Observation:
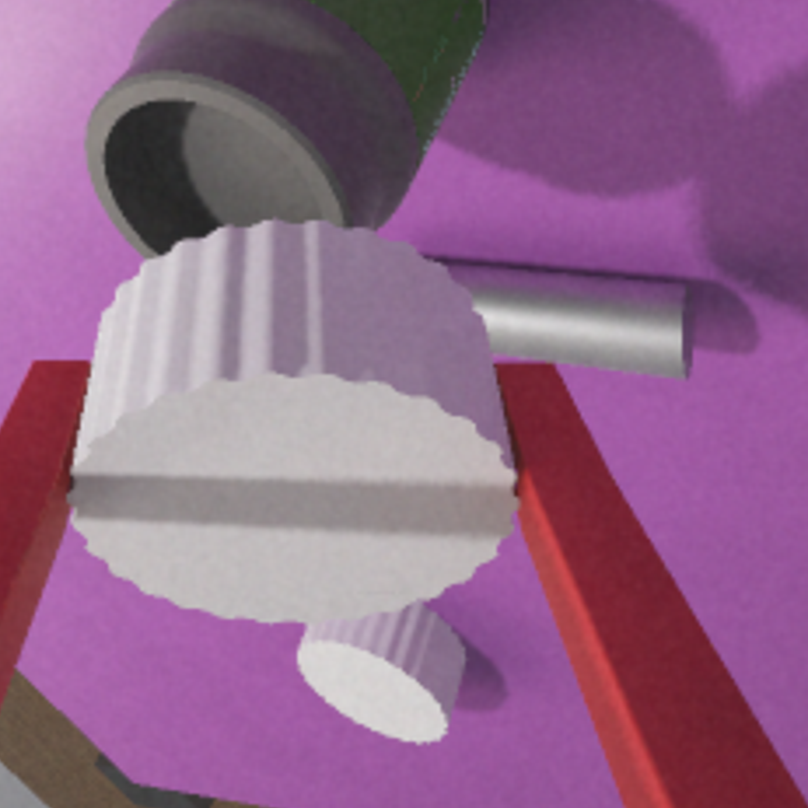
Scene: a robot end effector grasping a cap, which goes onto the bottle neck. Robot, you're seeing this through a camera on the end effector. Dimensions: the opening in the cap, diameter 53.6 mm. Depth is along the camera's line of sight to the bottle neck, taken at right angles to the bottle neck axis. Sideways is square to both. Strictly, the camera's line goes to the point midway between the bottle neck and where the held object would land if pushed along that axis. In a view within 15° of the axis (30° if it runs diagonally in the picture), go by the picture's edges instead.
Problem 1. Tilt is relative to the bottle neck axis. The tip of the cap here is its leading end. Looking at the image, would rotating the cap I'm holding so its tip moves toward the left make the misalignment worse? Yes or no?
Yes
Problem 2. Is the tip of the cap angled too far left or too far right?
Too far left
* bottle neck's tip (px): (210,202)
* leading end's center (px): (292,359)
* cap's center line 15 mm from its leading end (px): (292,449)
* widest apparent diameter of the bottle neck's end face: 291 px
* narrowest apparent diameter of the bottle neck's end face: 187 px
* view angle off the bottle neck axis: 51°
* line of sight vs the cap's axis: 52°
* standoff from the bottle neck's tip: 2.08 cm
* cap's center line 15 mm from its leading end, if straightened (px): (248,440)
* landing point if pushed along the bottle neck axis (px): (342,264)
